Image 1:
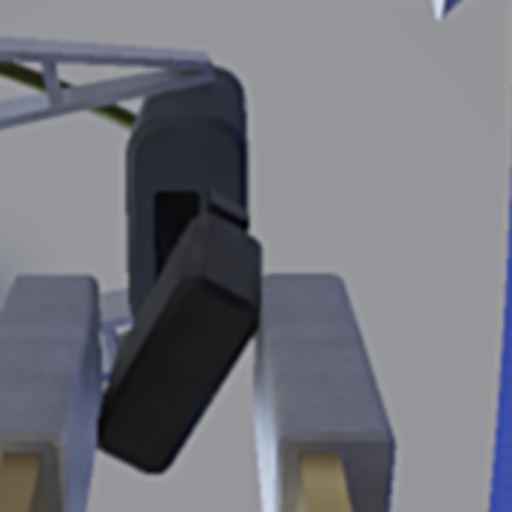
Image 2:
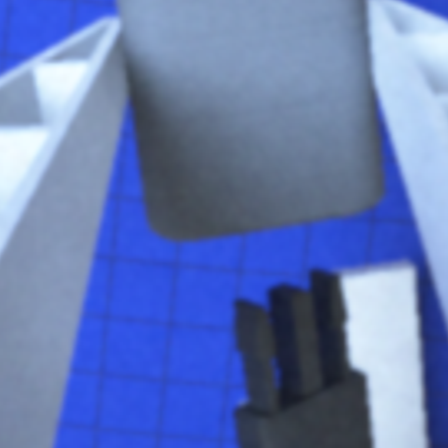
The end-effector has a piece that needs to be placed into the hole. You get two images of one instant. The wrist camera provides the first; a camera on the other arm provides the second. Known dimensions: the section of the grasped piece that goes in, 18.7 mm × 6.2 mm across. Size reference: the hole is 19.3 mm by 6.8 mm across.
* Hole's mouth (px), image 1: [177, 254]
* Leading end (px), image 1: [198, 252]
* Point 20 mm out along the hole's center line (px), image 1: [170, 306]
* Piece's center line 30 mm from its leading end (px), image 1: [180, 345]
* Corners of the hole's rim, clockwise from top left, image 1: [153, 190], [201, 190], [201, 315], [155, 315]
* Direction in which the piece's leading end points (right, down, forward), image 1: [0.07, -0.39, 0.92]
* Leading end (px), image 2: [287, 288]
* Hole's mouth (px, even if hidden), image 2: [247, 218]
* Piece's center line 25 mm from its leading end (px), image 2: [305, 426]
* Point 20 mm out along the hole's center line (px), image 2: [262, 339]
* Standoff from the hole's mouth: 13.7 mm
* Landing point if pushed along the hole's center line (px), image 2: [278, 205]
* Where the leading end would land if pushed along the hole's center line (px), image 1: [201, 219]

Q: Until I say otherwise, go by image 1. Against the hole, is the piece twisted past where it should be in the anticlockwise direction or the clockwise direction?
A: clockwise

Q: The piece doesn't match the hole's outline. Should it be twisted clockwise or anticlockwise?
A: anticlockwise

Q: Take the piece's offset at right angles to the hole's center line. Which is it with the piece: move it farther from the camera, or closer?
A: Move it farther from the camera, 5.6 mm.

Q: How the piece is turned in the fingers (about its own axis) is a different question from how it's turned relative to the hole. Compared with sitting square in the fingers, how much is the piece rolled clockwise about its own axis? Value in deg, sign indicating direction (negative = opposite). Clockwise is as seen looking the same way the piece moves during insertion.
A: 28.7

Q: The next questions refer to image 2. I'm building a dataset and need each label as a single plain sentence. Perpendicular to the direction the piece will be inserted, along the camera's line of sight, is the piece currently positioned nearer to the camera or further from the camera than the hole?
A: It is positioned further from the camera.

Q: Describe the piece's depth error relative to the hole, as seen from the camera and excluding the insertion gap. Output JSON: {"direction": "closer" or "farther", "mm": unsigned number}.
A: {"direction": "farther", "mm": 4.2}
